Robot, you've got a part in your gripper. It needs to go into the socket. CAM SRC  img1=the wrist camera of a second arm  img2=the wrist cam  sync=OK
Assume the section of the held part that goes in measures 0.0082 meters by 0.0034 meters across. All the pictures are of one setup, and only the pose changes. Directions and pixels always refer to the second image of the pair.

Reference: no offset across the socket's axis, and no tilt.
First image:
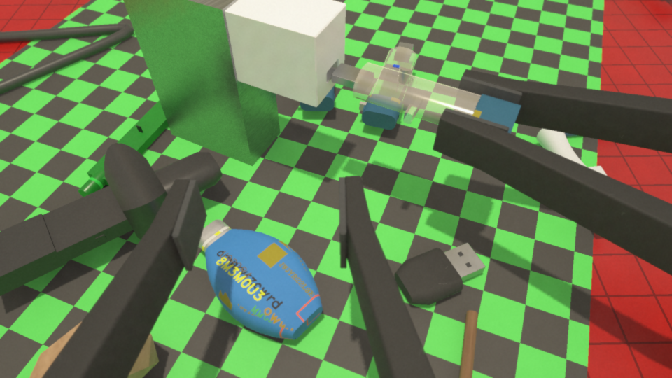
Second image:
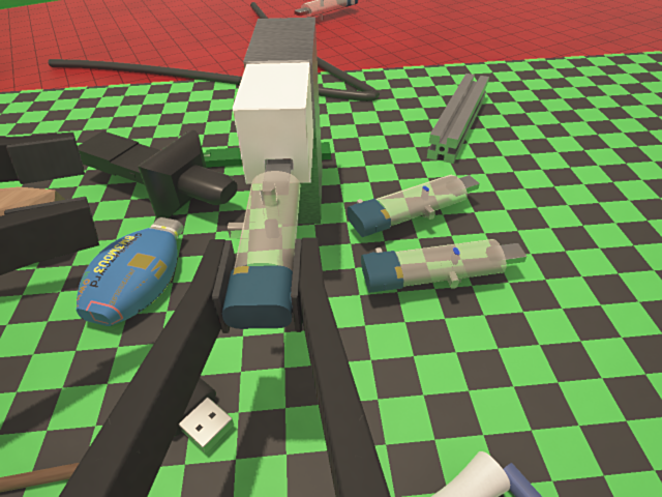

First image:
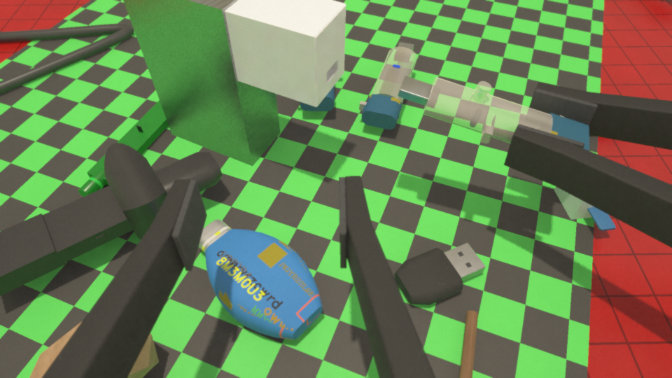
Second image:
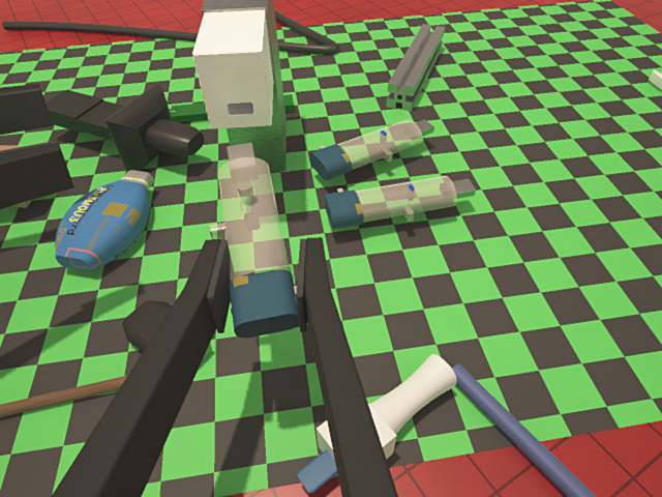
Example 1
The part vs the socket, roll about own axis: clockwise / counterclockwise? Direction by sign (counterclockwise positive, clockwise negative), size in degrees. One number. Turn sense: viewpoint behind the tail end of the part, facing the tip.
0
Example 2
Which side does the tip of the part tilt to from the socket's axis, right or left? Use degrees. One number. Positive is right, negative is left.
-10
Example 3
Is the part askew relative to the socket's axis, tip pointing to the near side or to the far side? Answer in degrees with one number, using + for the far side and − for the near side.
-6
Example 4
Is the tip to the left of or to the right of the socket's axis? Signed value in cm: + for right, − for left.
0.14
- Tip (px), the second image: (240, 148)
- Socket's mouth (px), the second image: (240, 109)

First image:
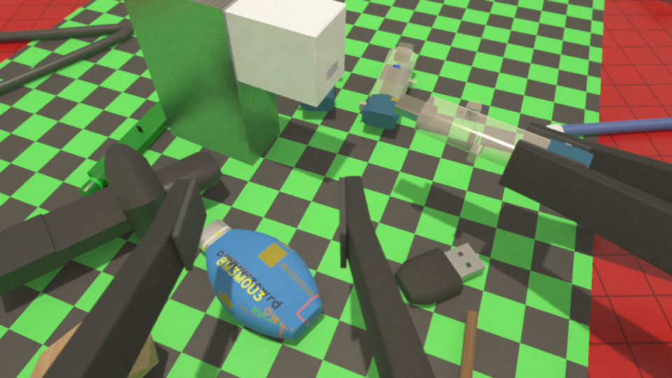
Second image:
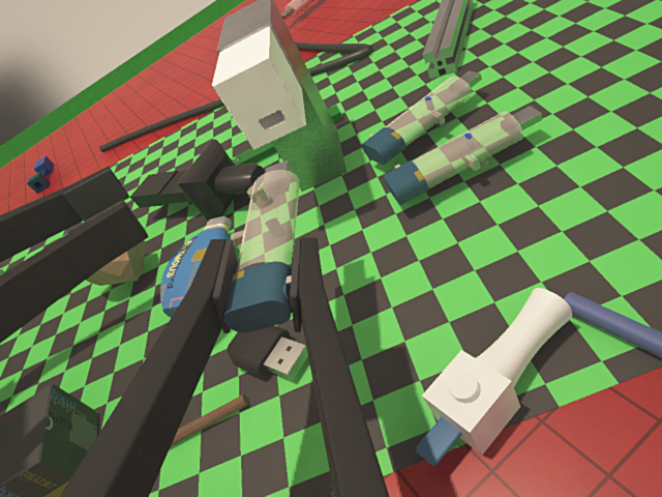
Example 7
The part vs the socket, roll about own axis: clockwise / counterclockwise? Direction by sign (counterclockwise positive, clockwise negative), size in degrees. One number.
-2
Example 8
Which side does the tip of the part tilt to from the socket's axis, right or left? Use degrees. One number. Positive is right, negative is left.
5
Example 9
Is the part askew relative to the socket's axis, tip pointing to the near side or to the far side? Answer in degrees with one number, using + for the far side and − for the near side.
-3
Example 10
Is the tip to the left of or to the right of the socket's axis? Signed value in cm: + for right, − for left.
0.22
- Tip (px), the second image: (278, 167)
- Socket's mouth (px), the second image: (272, 120)

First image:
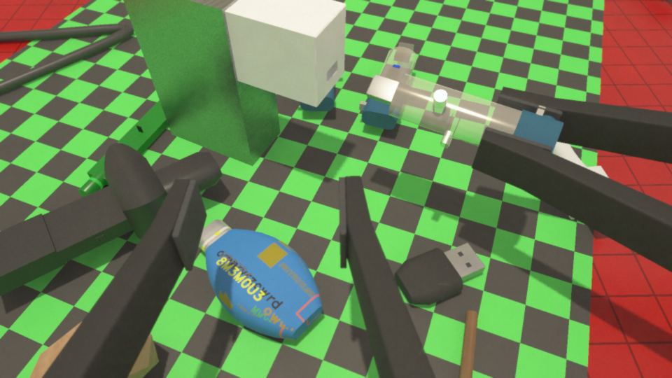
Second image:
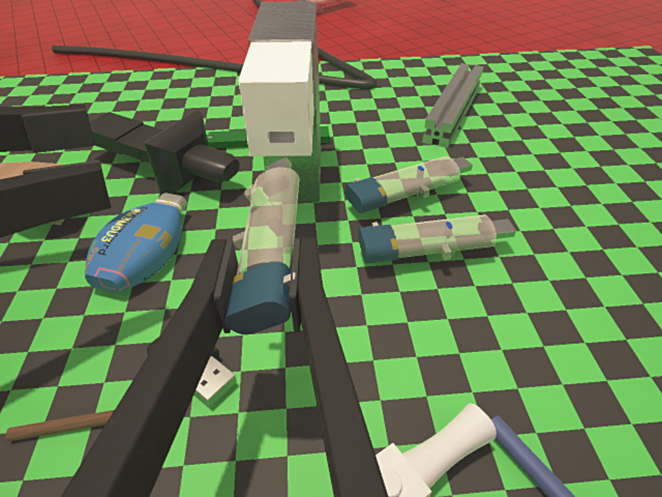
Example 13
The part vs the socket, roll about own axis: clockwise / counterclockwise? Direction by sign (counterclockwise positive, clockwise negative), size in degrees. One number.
28
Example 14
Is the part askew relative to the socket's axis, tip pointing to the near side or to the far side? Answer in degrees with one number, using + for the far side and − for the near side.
-2
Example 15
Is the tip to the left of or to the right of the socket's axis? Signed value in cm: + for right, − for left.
0.06
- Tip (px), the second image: (279, 164)
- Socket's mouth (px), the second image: (281, 137)

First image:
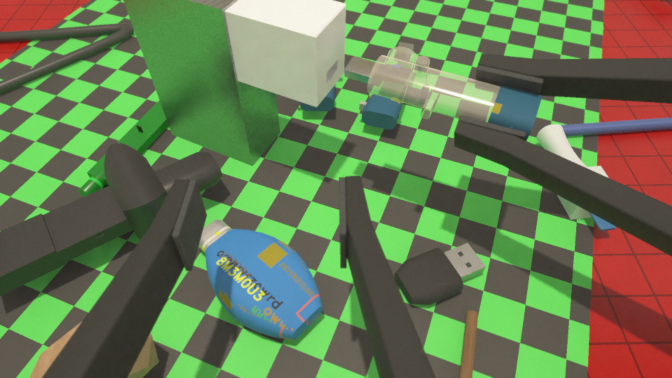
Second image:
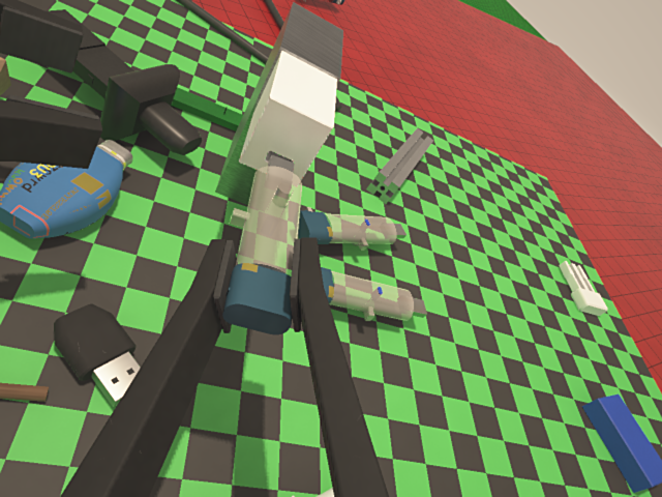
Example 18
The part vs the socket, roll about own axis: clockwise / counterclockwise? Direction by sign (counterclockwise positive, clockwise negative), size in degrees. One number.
4
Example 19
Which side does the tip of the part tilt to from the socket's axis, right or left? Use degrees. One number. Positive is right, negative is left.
-1
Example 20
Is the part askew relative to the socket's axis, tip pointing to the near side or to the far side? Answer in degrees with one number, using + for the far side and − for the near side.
0
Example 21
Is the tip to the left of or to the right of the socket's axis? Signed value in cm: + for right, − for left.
0.08
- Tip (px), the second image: (281, 162)
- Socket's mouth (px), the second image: (279, 161)
